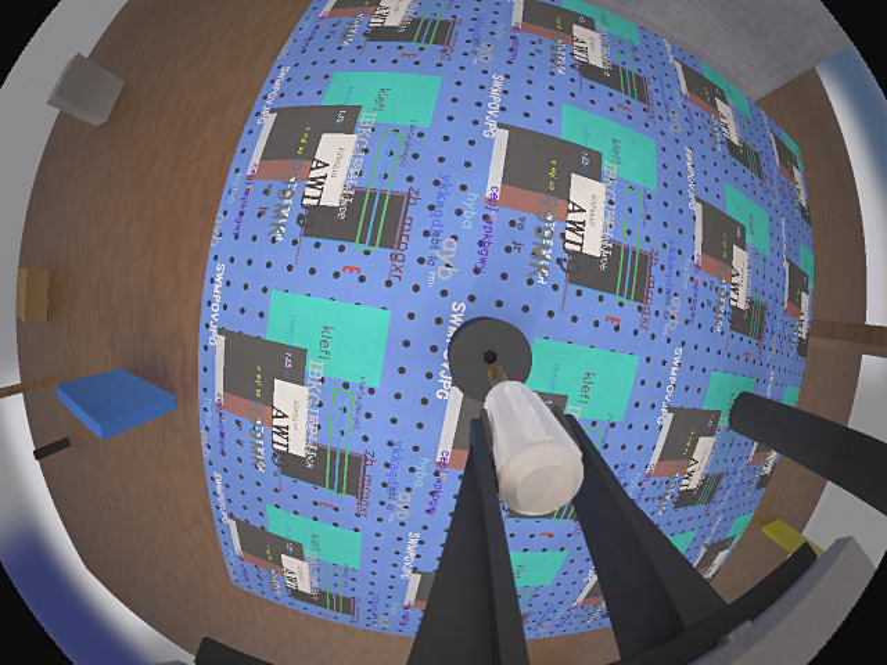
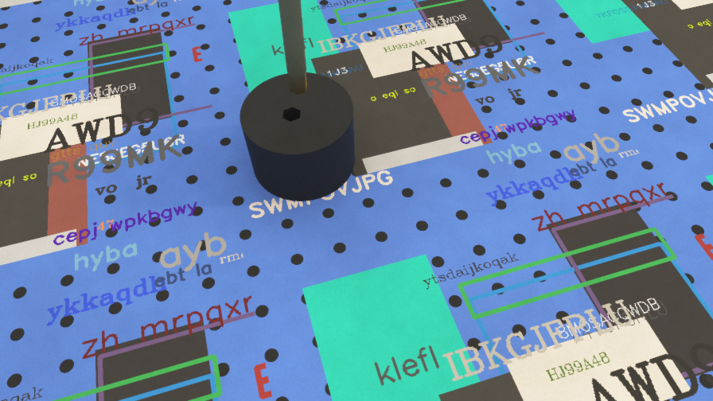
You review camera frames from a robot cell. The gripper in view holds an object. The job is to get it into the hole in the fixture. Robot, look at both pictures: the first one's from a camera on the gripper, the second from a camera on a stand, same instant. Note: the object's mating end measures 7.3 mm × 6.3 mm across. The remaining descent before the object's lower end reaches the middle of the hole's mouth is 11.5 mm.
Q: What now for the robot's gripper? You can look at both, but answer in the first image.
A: Swing the object's rear end 4 degrees right, pivoting on its tip. Move the object 1 mm left and 5 mm up in the image. Then slide it straight in.
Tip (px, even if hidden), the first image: (494, 370)
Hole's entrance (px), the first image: (490, 357)
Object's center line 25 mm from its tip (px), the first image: (499, 382)
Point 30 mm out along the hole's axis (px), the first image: (500, 368)
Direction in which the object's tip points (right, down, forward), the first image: [0.07, -0.07, 0.99]
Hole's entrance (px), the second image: (291, 114)
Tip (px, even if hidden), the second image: (298, 88)
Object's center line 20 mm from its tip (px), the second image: (294, 50)
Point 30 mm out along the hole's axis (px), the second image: (282, 55)
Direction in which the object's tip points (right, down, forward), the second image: [-0.02, 0.52, 0.85]
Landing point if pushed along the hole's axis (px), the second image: (301, 109)
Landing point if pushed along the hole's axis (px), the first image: (490, 365)
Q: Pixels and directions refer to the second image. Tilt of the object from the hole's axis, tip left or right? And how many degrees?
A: 1 degree left
